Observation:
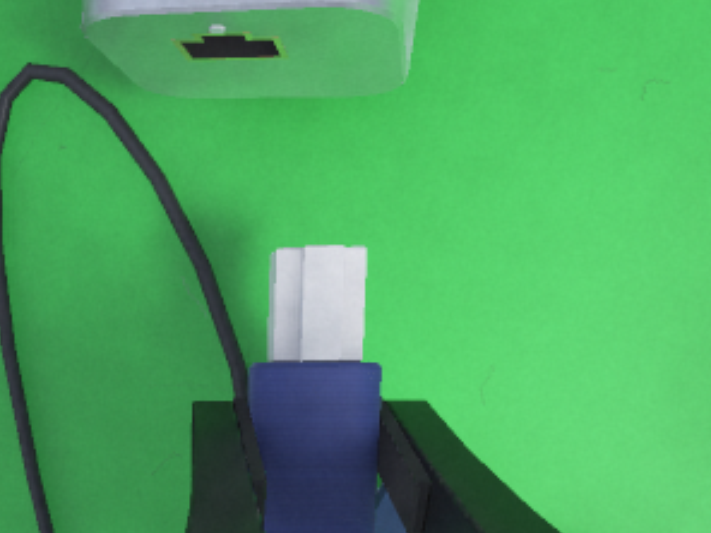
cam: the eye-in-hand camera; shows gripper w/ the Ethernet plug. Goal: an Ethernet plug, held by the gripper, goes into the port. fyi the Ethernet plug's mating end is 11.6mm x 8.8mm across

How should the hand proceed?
Tilt the Ethernet plug's back end 6 deg to the left, pivoting on its leading end. Roll it 16 deg anticlockwise, as seen from its back end. Shift the Ethernet plug 14.5 mm to the left and 1.2 mm away from the viewer. Then guide it straight in.
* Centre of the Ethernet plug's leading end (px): (316, 250)
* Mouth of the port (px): (231, 49)
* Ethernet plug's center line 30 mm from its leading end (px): (309, 471)
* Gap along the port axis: 25.4 mm
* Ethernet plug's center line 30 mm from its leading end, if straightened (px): (287, 469)
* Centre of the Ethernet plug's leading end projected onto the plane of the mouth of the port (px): (343, 49)
